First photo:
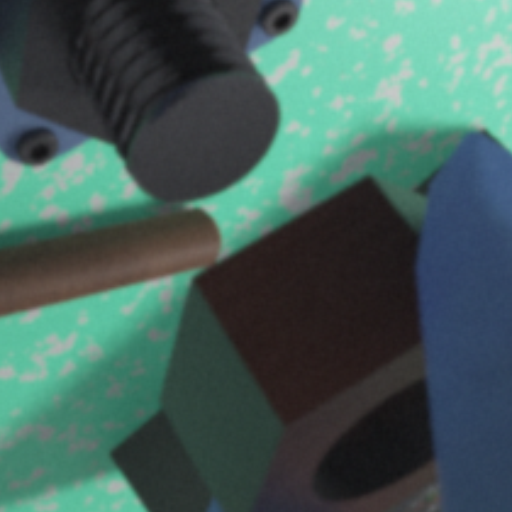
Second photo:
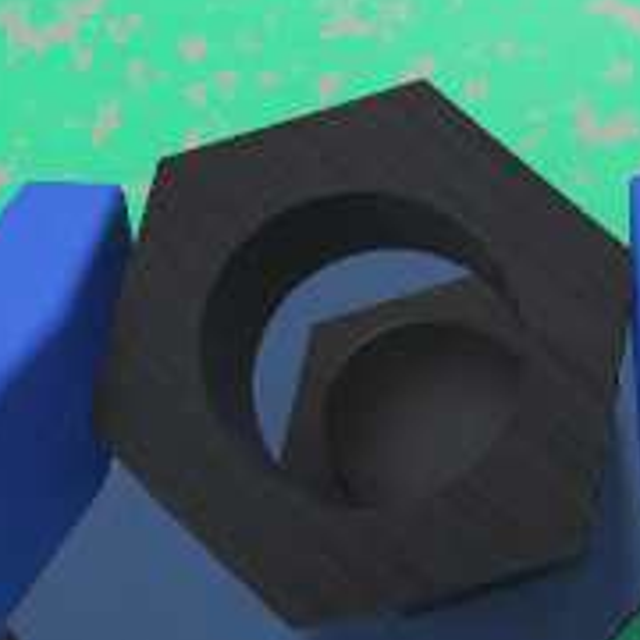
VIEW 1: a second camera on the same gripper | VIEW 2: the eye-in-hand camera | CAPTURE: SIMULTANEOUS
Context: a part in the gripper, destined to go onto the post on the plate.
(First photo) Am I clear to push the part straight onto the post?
Yes. It's lined up and straight, so push it straight on.
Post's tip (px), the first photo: [209, 145]
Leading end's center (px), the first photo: [314, 305]
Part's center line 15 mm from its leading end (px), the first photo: [395, 419]
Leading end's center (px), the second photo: [392, 384]
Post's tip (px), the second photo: [425, 420]
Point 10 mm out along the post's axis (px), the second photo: [413, 407]
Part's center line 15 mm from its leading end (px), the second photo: [363, 352]
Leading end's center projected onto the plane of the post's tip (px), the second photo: [425, 422]
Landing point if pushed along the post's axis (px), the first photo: [208, 144]
